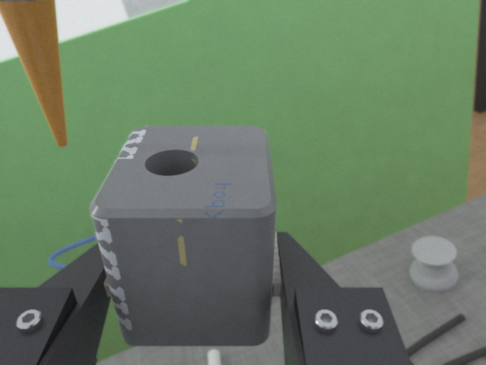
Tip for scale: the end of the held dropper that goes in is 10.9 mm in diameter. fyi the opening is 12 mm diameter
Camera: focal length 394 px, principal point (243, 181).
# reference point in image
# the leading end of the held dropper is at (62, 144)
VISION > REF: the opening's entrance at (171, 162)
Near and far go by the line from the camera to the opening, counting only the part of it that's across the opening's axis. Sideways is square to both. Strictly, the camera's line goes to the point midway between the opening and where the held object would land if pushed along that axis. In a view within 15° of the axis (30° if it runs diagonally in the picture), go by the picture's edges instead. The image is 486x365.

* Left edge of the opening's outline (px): (144, 166)
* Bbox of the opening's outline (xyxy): [144, 149, 198, 175]
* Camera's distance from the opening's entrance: 9.0 cm
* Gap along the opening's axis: 0 mm
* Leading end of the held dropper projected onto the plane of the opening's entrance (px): (62, 145)
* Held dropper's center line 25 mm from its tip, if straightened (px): (33, 36)
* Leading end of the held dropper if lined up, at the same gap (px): (171, 161)
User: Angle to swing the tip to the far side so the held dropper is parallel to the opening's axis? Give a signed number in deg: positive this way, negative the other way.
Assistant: 1
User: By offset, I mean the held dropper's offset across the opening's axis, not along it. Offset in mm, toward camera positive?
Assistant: -17 mm
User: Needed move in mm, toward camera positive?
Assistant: 17 mm
